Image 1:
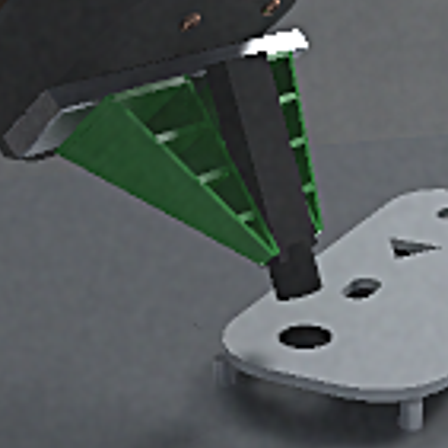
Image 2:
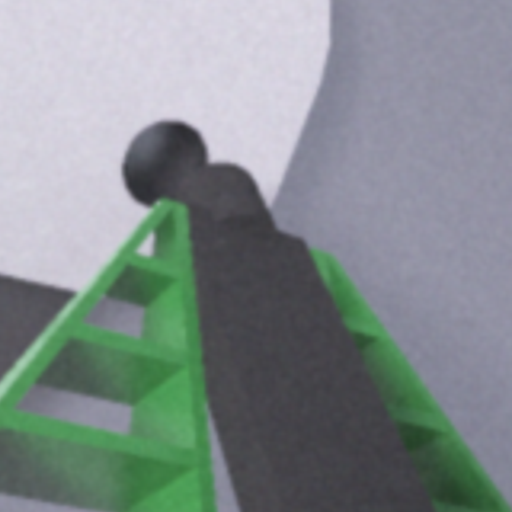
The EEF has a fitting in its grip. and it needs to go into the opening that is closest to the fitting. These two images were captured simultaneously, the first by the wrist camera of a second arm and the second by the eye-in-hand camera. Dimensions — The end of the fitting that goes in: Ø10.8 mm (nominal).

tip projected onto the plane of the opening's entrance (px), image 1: [300, 340]
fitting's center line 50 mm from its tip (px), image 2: [338, 507]
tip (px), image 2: [215, 195]
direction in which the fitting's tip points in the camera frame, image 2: [-0.25, -0.48, 0.84]
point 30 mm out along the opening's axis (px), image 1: [304, 213]
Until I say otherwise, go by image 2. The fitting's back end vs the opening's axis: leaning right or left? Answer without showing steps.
left
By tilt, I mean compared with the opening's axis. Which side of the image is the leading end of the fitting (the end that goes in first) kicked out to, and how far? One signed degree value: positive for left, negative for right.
-11°
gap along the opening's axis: 11.7 mm
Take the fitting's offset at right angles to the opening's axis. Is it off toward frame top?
No
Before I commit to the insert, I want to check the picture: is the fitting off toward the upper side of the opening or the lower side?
It's off toward the lower side in the picture.
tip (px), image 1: [299, 293]
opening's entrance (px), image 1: [304, 336]
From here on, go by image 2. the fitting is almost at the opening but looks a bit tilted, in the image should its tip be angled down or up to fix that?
its tip should be angled down.
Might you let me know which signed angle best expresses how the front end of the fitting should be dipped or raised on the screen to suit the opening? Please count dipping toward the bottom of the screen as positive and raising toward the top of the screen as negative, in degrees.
+15°
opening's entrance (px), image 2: [166, 165]
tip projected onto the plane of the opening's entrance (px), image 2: [179, 170]
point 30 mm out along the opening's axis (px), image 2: [268, 238]
